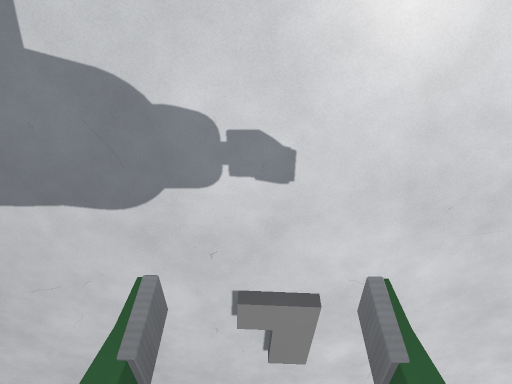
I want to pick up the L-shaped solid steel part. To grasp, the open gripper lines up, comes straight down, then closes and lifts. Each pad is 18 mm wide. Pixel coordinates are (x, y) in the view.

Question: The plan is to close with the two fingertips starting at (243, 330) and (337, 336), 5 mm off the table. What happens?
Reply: It's held firmly, and lifts cleanly.
